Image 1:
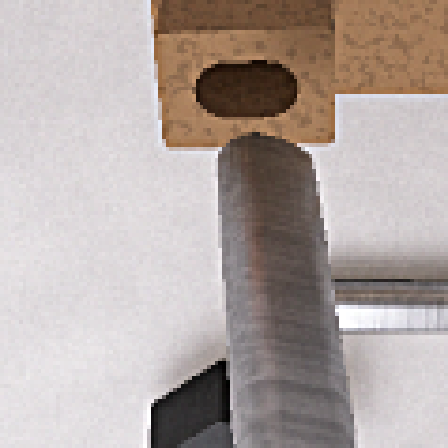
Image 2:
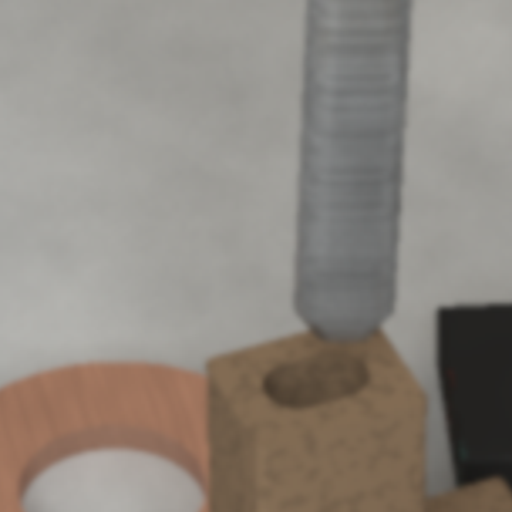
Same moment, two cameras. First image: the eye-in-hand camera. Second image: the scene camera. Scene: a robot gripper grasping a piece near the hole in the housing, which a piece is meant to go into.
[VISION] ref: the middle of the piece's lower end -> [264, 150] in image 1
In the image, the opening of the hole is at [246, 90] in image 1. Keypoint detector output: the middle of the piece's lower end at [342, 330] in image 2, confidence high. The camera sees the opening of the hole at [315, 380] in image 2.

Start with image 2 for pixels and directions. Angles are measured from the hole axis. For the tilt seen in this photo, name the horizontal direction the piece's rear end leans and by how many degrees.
Right, 2°
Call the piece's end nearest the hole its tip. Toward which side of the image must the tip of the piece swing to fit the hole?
Right
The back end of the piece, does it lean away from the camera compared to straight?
Yes
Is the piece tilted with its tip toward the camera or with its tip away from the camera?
It's tilted 4° with its tip toward the camera.
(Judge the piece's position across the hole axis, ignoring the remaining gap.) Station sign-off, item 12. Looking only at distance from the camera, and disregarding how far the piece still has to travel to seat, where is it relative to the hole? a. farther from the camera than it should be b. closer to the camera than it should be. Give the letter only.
b
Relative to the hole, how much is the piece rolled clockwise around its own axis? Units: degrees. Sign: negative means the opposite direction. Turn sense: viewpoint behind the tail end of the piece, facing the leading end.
19
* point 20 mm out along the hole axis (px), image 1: [243, 173]
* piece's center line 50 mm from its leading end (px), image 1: [290, 395]
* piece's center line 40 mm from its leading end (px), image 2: [355, 72]
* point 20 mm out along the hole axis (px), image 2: [315, 263]
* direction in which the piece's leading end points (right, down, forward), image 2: [0.04, 0.81, 0.58]
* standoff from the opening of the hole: 0.0103 m
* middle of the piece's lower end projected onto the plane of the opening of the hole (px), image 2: [342, 390]
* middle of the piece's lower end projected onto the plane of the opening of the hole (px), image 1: [265, 108]
